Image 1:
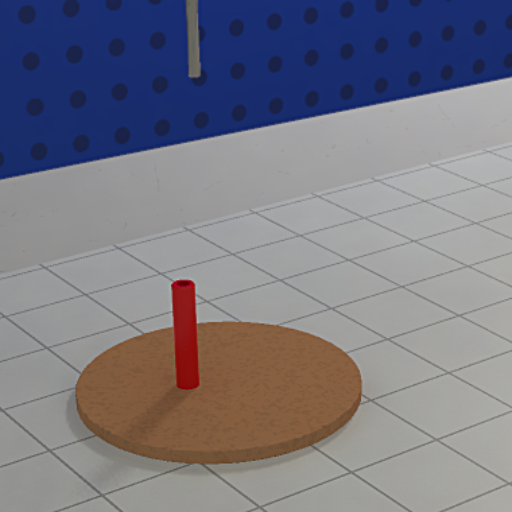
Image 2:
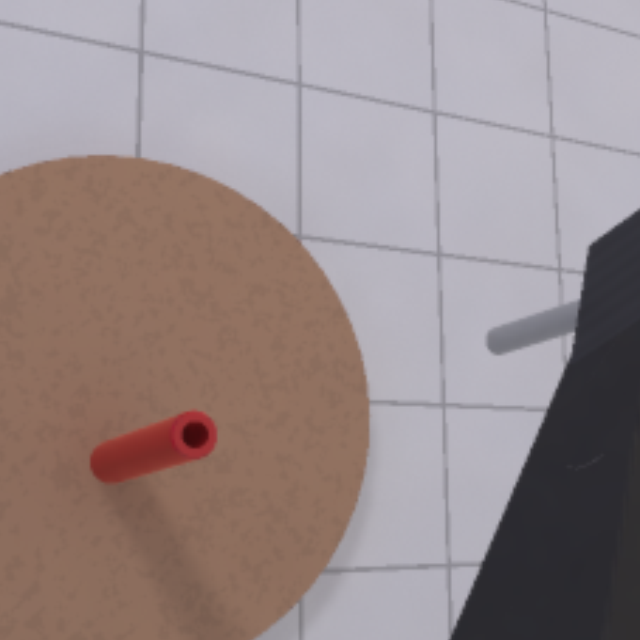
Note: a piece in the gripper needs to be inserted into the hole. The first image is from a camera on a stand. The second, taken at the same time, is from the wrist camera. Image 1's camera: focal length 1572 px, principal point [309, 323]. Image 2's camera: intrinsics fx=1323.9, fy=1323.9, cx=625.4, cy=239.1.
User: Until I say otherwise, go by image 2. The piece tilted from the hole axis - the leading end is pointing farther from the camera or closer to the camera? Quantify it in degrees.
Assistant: 0°
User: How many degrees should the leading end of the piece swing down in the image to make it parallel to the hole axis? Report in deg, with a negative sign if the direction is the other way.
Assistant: 0
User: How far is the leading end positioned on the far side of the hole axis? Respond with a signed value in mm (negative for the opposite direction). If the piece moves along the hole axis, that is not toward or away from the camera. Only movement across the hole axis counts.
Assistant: +8.9
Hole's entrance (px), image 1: [183, 283]
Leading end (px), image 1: [194, 76]
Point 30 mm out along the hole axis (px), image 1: [178, 194]
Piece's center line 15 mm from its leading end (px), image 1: [192, 26]
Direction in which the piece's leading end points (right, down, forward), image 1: [0.01, 0.91, 0.42]
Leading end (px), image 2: [495, 341]
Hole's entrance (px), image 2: [195, 434]
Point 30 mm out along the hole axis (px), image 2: [283, 405]
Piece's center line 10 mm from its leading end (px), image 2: [545, 325]
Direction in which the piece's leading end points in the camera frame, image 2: [-0.64, 0.24, 0.73]
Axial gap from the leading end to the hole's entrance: 68.7 mm
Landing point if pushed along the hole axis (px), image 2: [248, 421]
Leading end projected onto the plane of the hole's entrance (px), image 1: [203, 290]
